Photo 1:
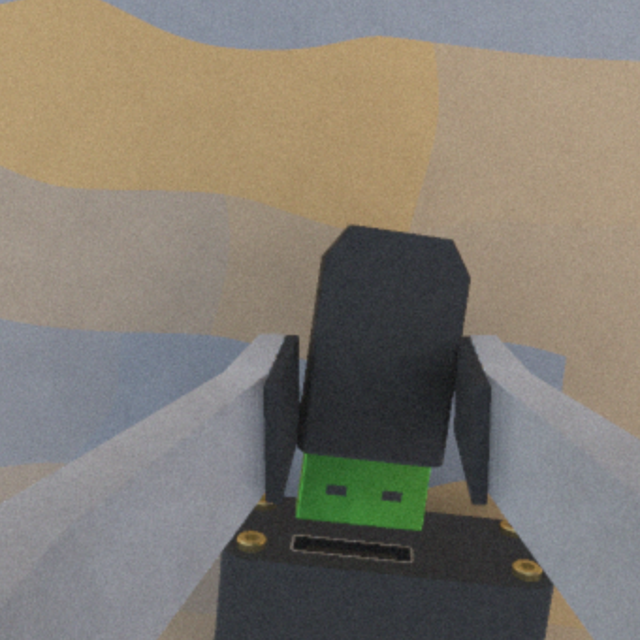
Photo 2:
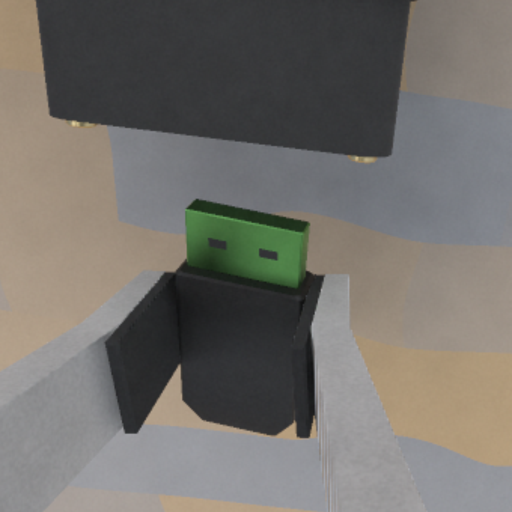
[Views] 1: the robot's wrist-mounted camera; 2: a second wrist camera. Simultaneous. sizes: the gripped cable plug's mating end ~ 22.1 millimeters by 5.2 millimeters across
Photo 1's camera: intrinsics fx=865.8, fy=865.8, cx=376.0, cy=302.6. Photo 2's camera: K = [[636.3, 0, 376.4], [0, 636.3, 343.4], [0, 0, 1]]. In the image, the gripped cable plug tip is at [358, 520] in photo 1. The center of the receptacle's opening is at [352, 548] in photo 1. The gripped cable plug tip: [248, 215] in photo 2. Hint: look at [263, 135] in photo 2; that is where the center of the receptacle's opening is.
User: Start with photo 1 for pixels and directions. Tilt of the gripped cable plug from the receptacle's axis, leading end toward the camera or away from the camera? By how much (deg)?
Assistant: Toward, 8.9°

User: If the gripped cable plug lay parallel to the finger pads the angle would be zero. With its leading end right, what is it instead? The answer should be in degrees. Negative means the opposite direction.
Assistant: -8.0

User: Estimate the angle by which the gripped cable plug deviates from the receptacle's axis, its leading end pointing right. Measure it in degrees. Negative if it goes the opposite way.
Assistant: -1.6

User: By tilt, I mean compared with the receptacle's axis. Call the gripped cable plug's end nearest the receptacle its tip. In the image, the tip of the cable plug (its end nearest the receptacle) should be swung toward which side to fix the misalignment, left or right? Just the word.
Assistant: right

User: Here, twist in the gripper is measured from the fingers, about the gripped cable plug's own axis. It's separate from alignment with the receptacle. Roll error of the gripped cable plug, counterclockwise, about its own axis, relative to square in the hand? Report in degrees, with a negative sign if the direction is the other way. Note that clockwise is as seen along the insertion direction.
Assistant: +7.6

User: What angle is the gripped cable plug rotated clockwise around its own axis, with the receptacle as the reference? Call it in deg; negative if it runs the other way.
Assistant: -6.6

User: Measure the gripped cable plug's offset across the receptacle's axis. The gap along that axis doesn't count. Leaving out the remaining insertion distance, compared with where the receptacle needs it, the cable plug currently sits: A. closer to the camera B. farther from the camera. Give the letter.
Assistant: A

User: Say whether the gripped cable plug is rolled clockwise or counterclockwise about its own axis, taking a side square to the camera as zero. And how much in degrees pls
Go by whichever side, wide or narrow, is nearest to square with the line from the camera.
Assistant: Counterclockwise, 8.8°
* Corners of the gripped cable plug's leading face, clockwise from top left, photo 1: [294, 509], [416, 522], [422, 531], [296, 518]
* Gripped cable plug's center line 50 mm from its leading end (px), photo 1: [399, 238]
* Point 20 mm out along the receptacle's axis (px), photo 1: [363, 451]
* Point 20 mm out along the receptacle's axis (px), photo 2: [260, 235]
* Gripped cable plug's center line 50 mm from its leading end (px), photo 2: [243, 414]
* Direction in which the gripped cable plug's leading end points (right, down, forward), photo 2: [0.14, -0.79, -0.60]
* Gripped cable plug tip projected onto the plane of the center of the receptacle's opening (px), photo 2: [249, 148]
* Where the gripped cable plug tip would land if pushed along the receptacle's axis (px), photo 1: [350, 582]
